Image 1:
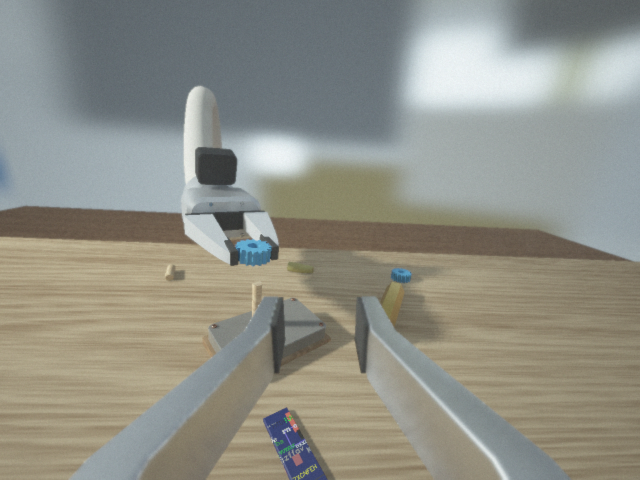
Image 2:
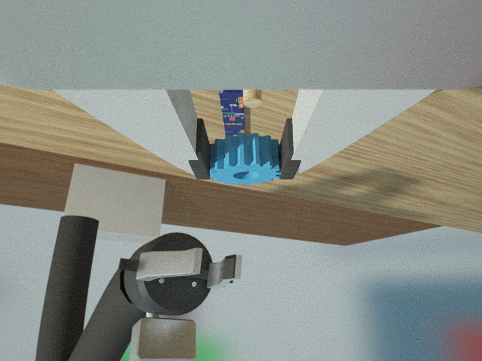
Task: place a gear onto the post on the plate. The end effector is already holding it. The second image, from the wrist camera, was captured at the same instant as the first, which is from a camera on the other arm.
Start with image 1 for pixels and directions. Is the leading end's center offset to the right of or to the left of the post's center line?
left
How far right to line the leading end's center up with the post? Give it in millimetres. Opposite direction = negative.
+4.5
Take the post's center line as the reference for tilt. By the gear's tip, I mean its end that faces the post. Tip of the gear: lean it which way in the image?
Right
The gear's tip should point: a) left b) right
b
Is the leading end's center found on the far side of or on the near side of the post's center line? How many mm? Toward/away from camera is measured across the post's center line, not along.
2.5 mm to the far side
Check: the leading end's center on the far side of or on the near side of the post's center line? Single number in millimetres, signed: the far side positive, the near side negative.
+2.5
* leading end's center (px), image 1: (253, 258)
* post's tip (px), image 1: (257, 283)
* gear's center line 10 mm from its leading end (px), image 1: (253, 248)
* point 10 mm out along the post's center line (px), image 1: (257, 273)
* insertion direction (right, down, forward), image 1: [-0.11, 0.93, 0.36]
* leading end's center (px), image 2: (244, 147)
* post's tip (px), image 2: (252, 103)
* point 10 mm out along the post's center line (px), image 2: (252, 122)
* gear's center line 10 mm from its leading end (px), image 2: (245, 169)
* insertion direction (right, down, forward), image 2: [0.00, -0.96, 0.28]
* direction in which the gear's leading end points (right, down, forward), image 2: [-0.03, -0.96, 0.28]
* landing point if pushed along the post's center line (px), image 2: (244, 98)
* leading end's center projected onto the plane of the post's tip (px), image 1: (252, 281)
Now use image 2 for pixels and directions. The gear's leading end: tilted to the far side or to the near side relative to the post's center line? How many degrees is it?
0 degrees
